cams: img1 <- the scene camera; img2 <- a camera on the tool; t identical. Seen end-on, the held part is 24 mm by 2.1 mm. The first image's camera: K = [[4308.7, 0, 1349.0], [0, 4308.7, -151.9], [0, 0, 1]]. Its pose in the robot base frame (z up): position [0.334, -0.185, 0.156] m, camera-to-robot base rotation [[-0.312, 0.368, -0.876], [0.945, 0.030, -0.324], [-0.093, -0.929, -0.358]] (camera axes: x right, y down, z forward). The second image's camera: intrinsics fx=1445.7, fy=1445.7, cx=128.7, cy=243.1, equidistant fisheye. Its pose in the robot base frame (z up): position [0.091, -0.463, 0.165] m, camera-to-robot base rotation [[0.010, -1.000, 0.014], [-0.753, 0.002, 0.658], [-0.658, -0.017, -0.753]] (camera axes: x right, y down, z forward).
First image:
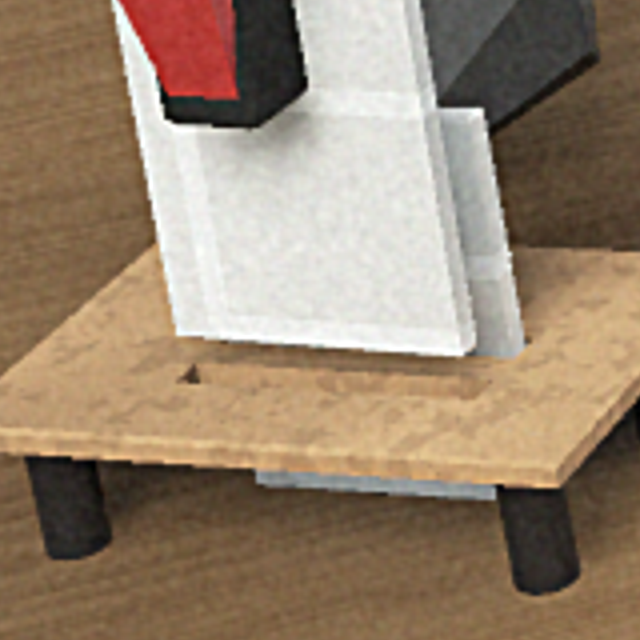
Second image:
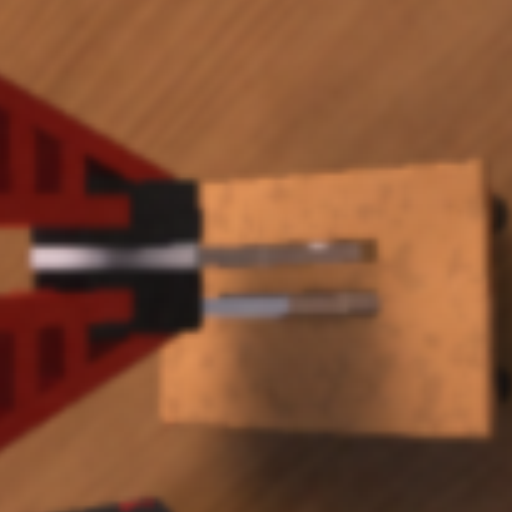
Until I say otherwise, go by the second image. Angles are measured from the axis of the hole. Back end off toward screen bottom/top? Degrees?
Toward screen bottom, 1.5°
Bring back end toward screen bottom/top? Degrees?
Toward screen top, 1.5°
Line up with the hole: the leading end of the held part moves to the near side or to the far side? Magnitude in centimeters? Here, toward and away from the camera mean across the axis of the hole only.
0.0 cm
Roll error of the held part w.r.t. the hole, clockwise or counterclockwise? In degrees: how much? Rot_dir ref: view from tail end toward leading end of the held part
1.8° clockwise
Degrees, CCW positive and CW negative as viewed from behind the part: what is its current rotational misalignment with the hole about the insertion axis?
-1.8°
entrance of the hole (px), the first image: [333, 381]
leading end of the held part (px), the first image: [326, 341]
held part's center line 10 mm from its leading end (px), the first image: [303, 217]
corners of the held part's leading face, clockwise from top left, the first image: [177, 337], [192, 324], [477, 345], [463, 358]
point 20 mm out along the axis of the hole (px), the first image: [284, 136]
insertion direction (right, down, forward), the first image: [0.09, 0.93, 0.36]
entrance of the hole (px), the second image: [294, 253]
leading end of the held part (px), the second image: [279, 253]
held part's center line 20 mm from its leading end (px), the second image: [178, 256]
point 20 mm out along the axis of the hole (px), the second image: [197, 251]
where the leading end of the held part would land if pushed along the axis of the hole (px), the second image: [294, 253]
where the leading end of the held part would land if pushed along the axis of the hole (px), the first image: [333, 381]
